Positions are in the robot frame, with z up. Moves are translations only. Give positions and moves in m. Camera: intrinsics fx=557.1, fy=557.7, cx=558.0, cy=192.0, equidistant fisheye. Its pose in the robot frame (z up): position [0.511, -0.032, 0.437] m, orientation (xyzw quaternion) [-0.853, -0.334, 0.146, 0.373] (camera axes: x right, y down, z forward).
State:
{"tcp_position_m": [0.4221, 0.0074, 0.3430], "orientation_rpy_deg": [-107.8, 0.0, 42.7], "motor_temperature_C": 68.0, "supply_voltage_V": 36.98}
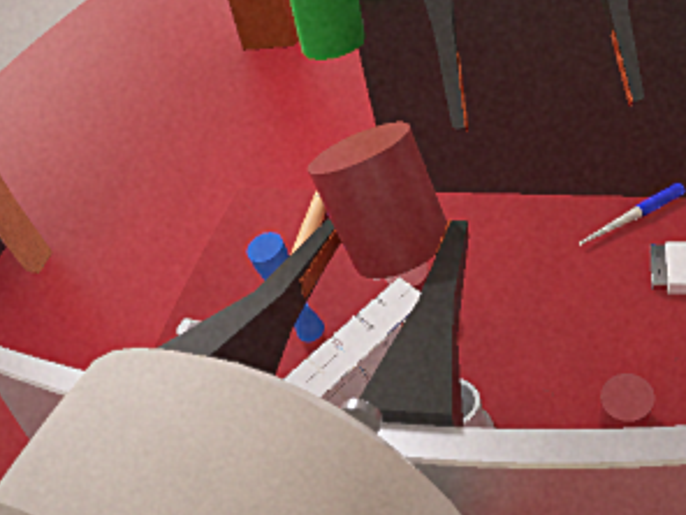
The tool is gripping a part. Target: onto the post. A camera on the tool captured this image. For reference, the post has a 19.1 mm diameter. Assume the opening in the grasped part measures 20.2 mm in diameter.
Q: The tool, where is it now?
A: [0.4221, 0.0074, 0.3430]

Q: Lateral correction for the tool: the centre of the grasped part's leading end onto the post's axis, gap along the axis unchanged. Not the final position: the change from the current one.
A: [0.0000, 0.0001, 0.0000]
